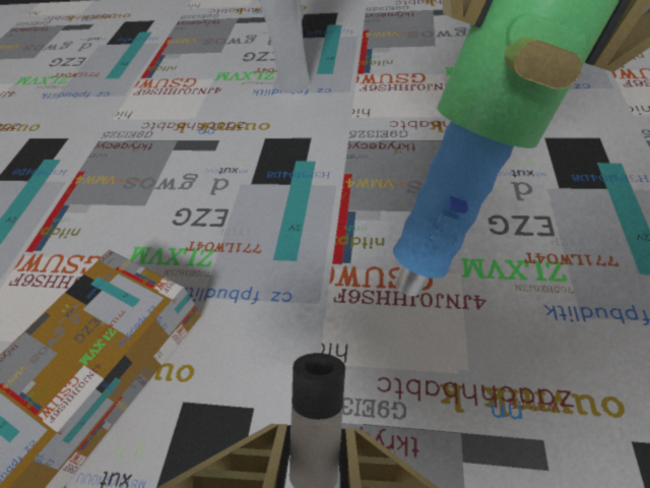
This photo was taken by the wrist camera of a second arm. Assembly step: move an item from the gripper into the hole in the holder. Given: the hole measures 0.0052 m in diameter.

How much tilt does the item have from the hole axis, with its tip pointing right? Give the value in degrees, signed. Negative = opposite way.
-15
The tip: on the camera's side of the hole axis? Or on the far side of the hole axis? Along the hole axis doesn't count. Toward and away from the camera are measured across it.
Far side
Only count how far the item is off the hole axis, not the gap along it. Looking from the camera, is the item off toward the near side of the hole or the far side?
Far side
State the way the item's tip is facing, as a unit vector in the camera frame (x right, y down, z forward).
[-0.28, 0.81, 0.52]
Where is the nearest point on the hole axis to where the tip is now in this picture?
(322, 299)
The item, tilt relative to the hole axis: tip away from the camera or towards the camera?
Away
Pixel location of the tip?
(407, 286)
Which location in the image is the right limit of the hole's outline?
(334, 367)
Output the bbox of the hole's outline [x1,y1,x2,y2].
[304, 358, 334, 374]
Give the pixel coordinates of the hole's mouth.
(319, 366)
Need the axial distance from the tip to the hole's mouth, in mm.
12.3 mm
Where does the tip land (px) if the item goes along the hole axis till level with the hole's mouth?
(400, 348)
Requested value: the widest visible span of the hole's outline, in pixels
31 px
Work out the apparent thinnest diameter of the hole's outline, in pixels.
16 px
